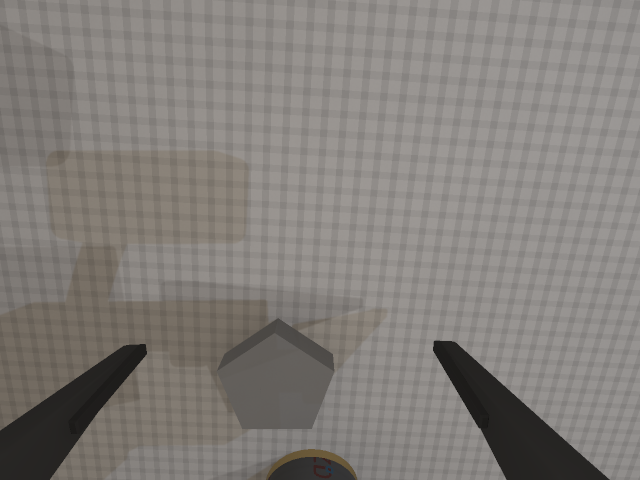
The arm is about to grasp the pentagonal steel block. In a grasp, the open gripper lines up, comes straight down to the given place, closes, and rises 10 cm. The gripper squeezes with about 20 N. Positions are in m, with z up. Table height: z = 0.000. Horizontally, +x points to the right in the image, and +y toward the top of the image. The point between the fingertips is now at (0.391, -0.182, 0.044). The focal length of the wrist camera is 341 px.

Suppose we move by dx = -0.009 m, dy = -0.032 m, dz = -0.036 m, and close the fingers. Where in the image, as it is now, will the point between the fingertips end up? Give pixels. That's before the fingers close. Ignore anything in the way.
(278, 365)

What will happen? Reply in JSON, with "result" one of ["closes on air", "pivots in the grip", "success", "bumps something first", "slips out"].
{"result": "success"}
